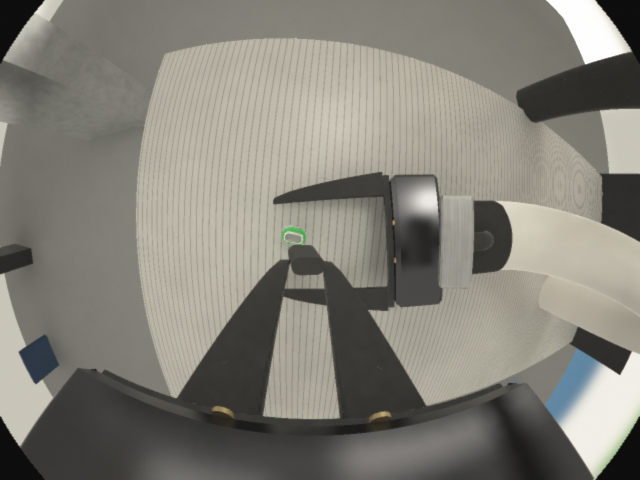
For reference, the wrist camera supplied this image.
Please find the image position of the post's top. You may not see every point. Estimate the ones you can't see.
[293, 238]

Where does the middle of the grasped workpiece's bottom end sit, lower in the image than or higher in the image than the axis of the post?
lower

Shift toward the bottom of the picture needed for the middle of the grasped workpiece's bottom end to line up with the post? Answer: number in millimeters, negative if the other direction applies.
-4.8

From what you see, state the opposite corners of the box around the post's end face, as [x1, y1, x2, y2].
[283, 232, 302, 243]

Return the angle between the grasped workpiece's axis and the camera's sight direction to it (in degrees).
17 deg

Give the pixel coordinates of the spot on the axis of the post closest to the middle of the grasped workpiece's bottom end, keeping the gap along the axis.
[291, 245]

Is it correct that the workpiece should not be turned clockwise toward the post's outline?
No

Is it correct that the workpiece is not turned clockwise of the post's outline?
Yes

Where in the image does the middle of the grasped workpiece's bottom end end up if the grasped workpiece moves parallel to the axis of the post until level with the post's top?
[302, 243]

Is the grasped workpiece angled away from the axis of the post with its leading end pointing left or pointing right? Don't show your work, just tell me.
left

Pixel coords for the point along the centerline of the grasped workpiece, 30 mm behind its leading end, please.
[308, 265]

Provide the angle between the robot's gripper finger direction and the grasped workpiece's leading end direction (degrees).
10 deg

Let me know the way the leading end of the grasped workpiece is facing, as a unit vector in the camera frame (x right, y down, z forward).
[-0.20, -0.22, 0.96]

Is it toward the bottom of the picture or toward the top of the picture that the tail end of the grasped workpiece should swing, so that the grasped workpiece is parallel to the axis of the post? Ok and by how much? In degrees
up, 4 deg

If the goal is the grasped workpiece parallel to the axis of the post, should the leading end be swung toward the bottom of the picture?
yes
